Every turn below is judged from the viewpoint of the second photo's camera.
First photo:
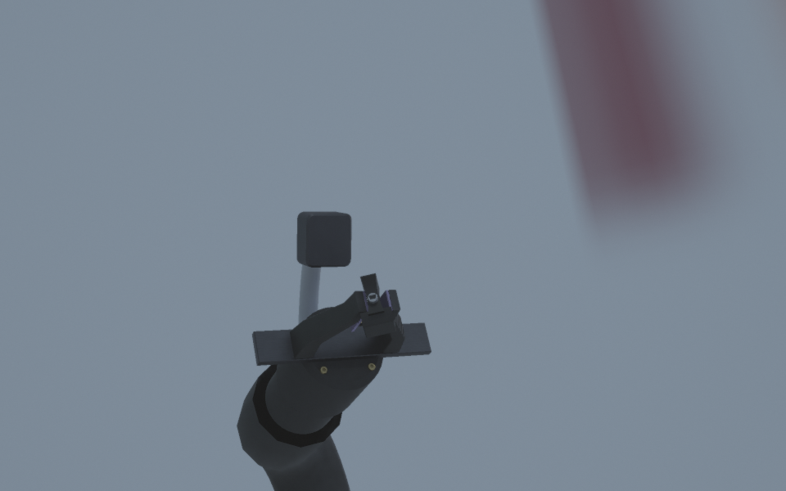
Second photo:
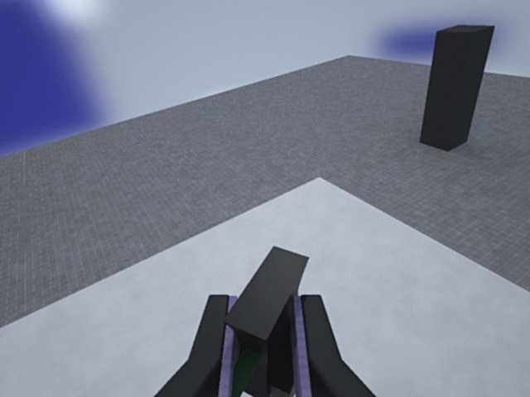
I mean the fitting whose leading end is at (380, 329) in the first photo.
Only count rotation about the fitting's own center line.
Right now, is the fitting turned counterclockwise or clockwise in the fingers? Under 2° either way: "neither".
Clockwise
